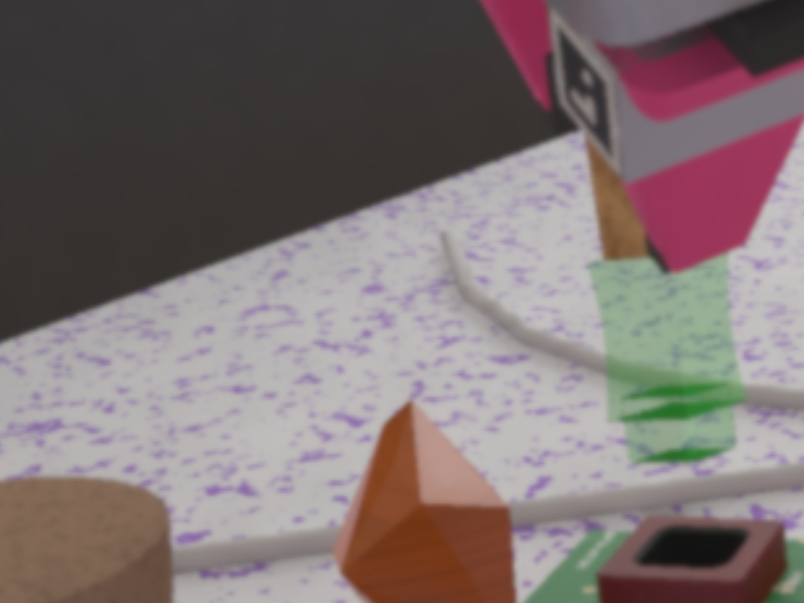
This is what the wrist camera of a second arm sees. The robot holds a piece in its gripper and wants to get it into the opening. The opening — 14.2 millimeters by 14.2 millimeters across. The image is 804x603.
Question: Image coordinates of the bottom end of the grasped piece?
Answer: (683, 455)
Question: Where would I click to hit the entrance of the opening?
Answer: (692, 546)
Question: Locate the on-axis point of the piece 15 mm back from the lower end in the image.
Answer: (671, 356)
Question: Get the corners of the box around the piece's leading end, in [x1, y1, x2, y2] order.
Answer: [627, 446, 738, 464]
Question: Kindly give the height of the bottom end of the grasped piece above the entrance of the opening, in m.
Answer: 0.0148
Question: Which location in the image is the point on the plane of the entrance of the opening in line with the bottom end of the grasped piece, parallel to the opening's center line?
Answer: (692, 546)
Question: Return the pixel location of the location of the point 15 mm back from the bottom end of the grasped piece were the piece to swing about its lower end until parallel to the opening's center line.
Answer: (674, 360)
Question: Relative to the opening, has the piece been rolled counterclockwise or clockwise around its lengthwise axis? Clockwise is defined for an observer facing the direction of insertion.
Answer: clockwise
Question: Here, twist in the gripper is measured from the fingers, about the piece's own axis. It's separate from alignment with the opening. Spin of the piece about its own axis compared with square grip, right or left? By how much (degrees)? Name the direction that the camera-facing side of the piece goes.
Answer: 25.0° right
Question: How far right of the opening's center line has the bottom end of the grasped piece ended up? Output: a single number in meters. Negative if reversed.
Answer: 0.0000
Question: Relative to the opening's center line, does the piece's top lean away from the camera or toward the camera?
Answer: away
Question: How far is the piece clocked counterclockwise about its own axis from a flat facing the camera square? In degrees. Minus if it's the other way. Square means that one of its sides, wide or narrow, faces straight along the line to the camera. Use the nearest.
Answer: -33.2
